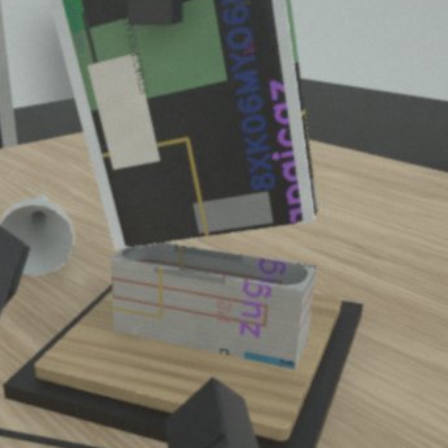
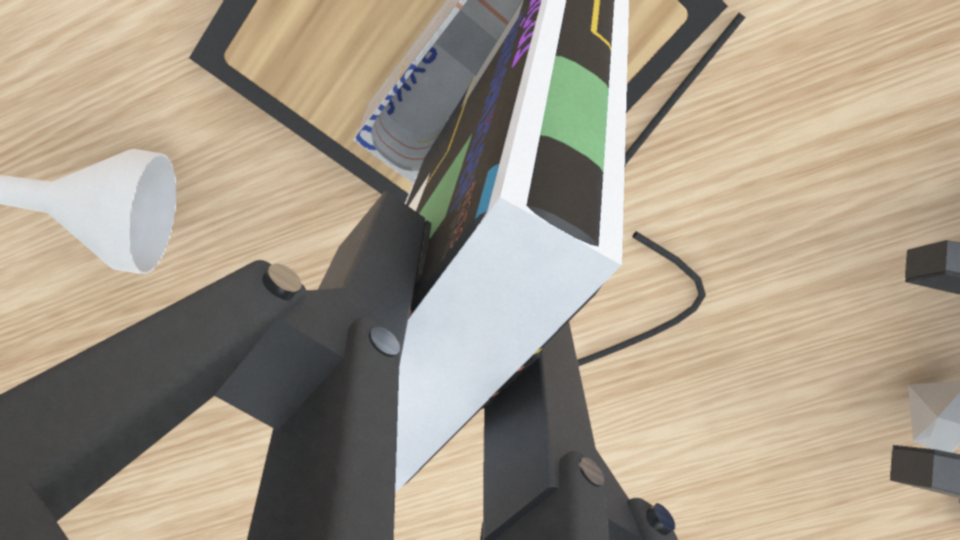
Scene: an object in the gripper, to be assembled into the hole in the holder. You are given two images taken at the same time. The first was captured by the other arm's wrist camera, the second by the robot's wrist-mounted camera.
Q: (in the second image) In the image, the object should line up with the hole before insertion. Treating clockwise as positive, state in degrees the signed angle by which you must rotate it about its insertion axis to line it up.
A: +9°
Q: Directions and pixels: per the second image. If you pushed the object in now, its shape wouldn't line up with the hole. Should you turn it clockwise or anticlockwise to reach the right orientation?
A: Turn it clockwise.
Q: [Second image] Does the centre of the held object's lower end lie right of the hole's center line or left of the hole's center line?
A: right
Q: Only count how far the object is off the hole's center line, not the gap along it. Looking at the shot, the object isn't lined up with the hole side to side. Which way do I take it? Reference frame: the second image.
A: Left
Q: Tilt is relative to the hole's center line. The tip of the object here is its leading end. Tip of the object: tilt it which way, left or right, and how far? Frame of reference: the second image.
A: 9° to the left
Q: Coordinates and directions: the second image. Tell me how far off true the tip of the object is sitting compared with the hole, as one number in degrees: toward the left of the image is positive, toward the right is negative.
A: -9°
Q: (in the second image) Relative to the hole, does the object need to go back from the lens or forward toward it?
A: Forward toward the lens, 3.6 mm.
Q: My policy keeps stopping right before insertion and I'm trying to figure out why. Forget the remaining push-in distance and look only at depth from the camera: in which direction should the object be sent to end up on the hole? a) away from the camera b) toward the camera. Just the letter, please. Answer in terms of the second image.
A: b
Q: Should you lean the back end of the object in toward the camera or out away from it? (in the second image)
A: toward
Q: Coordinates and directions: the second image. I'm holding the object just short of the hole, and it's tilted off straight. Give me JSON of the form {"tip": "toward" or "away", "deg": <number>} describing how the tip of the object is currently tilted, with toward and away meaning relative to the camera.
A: {"tip": "toward", "deg": 10}
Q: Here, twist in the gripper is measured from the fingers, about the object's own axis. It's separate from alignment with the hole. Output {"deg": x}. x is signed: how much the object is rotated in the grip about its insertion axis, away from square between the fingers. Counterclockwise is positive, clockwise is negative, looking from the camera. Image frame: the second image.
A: {"deg": 9}
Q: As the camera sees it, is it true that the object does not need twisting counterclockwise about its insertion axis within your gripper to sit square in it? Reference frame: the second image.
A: Yes
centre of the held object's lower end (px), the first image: [214, 228]
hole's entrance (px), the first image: [211, 261]
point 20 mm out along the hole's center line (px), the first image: [212, 219]
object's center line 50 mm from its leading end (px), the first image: [190, 104]
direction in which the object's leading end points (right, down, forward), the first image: [0.24, 0.89, 0.39]
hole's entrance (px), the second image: [470, 60]
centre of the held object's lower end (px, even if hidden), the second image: [510, 92]
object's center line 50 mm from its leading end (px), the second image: [482, 197]
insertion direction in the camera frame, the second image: [0.01, -0.52, 0.86]
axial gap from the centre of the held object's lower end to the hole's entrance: 20.6 mm
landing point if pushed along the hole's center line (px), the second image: [509, 71]
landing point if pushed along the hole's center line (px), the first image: [212, 273]
